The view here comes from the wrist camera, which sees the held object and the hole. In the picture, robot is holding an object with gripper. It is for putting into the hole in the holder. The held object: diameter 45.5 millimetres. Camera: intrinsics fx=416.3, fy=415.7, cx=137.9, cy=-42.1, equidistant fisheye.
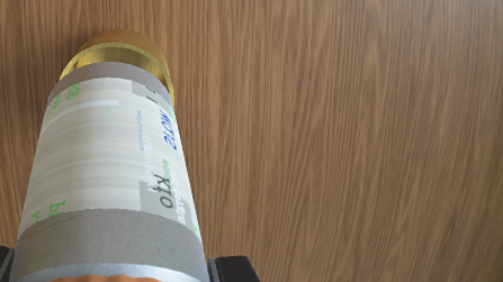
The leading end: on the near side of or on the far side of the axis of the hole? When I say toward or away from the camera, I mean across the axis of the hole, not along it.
Near side
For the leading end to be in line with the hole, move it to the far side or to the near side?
Far side
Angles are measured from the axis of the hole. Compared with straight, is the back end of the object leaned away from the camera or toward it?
Away from the camera
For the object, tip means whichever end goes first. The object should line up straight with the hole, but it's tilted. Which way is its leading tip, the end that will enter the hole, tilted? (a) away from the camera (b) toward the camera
b
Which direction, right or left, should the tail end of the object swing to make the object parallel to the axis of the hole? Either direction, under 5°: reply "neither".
Left
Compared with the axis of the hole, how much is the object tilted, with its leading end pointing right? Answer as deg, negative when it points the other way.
-7.1
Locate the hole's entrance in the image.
[115, 99]
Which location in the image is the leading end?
[109, 112]
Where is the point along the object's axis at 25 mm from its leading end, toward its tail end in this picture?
[109, 158]
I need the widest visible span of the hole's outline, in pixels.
108 px
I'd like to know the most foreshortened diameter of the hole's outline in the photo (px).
101 px
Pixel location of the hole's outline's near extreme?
[126, 48]
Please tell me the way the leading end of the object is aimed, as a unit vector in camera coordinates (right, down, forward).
[-0.05, -0.28, 0.96]
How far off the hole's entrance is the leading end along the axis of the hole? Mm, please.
30.2 mm
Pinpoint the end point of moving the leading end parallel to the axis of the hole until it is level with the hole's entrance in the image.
[115, 89]
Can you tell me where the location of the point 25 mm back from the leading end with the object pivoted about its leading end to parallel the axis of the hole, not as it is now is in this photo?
[103, 138]
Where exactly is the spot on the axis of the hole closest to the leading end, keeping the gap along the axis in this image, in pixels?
[109, 123]
